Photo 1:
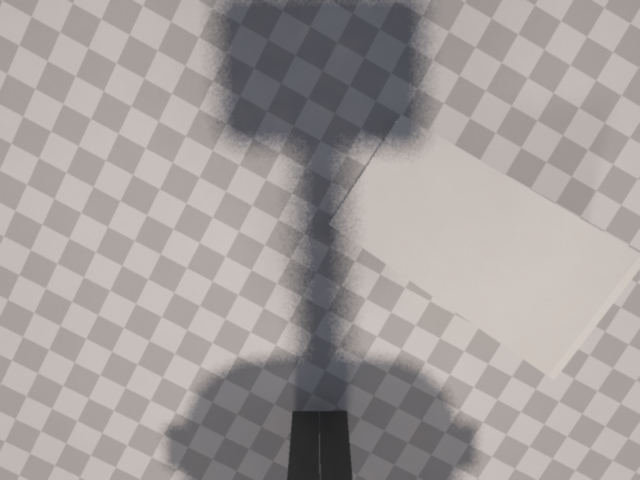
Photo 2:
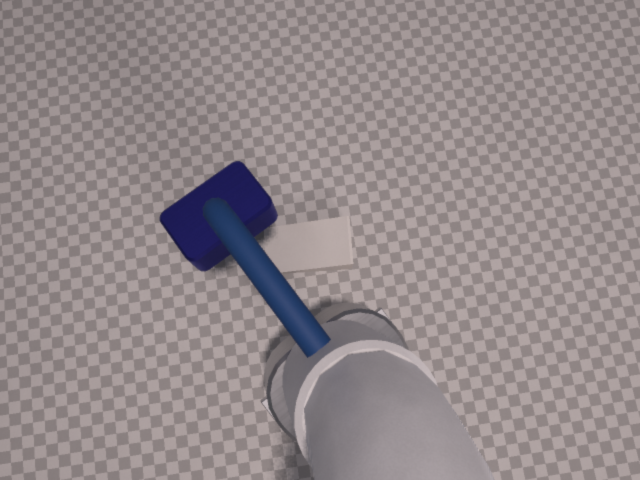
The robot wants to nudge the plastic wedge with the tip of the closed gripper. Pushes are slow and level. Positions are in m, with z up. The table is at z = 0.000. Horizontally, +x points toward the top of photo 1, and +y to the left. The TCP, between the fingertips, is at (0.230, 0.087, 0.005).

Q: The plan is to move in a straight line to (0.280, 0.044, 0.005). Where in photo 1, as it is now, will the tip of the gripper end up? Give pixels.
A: (468, 270)

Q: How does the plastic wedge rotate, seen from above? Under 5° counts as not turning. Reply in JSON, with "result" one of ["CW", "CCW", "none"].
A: {"result": "none"}
